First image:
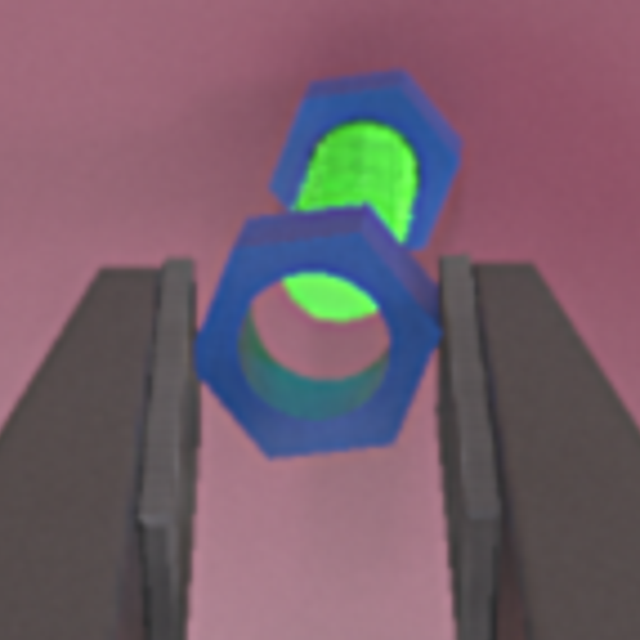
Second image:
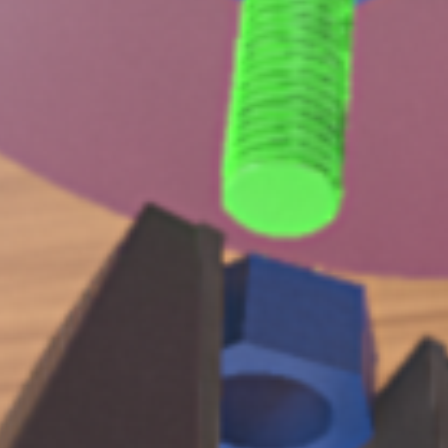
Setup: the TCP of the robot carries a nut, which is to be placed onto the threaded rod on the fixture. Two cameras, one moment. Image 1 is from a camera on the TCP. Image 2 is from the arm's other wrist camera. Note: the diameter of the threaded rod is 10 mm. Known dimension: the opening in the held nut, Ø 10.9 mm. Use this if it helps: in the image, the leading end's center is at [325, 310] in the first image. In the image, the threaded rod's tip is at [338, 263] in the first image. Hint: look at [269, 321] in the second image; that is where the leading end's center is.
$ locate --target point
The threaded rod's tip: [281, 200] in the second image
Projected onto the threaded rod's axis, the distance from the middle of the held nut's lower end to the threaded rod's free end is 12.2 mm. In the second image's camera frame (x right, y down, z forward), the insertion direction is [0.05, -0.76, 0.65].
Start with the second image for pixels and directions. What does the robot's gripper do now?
It's lined up and straight, so guide it straight on.

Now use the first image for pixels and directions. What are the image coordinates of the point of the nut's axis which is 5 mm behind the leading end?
[318, 332]

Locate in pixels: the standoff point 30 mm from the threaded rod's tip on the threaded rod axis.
[301, 394]

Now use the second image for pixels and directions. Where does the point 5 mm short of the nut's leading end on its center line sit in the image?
[265, 374]

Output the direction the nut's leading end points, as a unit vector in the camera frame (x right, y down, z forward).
[0.04, -0.76, 0.65]

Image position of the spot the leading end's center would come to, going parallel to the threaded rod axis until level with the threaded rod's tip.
[281, 200]

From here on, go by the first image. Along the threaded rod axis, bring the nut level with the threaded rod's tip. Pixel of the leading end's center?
[338, 263]
